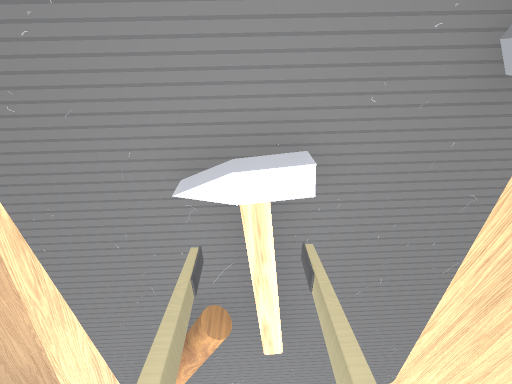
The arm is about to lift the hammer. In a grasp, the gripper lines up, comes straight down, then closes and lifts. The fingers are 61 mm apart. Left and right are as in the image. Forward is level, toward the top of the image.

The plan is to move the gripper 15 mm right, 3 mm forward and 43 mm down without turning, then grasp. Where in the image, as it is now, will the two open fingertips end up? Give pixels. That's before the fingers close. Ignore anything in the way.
[231, 210] and [310, 208]

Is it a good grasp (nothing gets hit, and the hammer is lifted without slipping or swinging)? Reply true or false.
true

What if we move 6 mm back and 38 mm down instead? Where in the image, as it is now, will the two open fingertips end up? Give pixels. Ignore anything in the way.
[212, 224] and [290, 222]

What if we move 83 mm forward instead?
[181, 111] and [319, 109]

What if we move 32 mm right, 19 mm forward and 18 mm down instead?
[254, 211] and [348, 208]

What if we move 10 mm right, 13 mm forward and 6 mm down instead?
[218, 229] and [318, 226]

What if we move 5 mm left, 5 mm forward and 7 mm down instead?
[195, 240] and [291, 237]

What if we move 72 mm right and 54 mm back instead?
[309, 305] and [391, 302]

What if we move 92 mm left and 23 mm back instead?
[64, 283] and [159, 280]
